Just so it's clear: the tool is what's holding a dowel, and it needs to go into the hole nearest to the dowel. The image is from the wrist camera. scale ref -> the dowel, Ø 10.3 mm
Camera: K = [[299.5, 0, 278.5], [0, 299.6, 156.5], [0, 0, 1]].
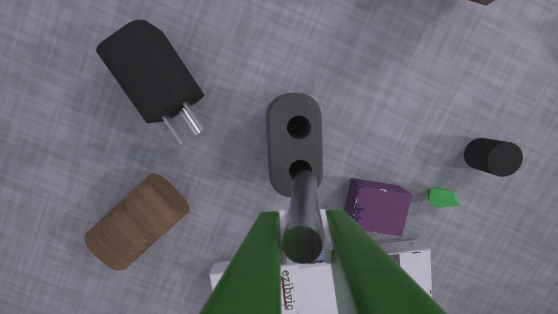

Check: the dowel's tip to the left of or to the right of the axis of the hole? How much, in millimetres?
Right, 1.8 mm

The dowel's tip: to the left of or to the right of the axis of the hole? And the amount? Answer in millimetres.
Right, 1.8 mm

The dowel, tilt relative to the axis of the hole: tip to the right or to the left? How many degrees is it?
Right, 6 degrees

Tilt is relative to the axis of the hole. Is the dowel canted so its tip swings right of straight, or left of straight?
Right

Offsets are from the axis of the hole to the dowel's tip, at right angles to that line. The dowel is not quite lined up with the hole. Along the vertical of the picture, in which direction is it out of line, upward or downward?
Downward

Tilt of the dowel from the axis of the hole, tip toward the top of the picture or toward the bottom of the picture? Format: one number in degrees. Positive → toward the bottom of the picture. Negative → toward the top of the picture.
0

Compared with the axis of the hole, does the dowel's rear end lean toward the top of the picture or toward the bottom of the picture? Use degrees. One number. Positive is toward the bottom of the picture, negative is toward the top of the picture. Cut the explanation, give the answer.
0
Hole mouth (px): (300, 171)
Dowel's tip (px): (305, 180)
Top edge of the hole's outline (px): (300, 159)
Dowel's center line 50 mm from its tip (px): (303, 220)
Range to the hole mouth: 15.0 cm
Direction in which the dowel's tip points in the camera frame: [0.10, -0.16, 0.98]
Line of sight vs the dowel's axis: 14 degrees
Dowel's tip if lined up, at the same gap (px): (301, 175)
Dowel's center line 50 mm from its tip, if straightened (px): (320, 220)
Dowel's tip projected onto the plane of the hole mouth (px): (303, 176)
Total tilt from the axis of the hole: 6 degrees
